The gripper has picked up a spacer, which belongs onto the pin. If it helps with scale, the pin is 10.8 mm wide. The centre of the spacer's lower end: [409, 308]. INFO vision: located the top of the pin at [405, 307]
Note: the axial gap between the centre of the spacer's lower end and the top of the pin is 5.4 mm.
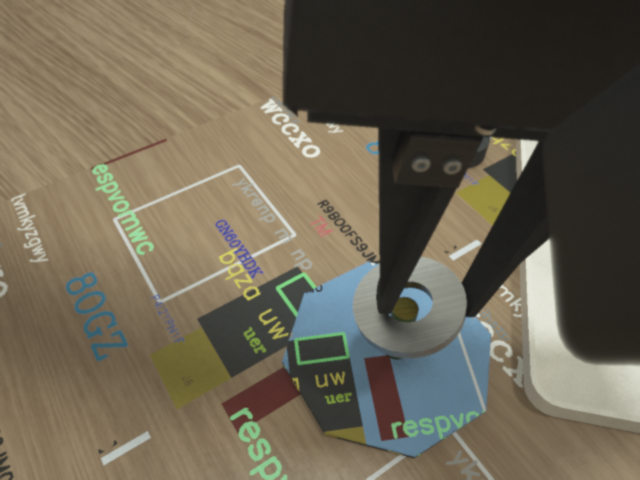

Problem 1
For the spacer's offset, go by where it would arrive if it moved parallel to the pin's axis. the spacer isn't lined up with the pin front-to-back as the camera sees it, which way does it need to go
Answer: back, away from the camera

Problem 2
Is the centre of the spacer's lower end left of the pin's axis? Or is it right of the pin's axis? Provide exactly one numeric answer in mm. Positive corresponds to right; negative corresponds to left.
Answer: 1.5

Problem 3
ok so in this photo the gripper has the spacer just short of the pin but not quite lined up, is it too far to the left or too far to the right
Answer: too far to the right

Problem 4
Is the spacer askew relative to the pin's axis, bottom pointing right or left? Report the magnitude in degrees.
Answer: right, 11.9 degrees

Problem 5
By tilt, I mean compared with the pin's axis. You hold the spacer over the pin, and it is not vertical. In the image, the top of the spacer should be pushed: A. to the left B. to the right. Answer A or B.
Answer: B

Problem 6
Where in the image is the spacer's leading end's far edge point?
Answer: [419, 263]

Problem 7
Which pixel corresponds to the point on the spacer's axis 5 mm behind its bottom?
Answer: [408, 301]

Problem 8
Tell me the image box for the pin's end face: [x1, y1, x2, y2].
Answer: [392, 296, 418, 319]

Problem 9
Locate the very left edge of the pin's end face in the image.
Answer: [392, 304]

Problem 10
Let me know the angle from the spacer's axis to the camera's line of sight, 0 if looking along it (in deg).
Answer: 31.3 degrees

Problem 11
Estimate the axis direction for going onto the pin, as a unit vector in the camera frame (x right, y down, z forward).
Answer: [0.00, 0.62, 0.78]

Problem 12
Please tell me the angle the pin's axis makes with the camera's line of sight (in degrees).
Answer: 32.4 degrees

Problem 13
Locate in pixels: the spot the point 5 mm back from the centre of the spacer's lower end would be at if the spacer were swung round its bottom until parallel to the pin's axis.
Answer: [411, 301]

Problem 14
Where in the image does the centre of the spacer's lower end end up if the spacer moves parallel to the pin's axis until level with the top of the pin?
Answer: [407, 315]

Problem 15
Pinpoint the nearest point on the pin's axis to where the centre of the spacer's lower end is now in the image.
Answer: [407, 300]
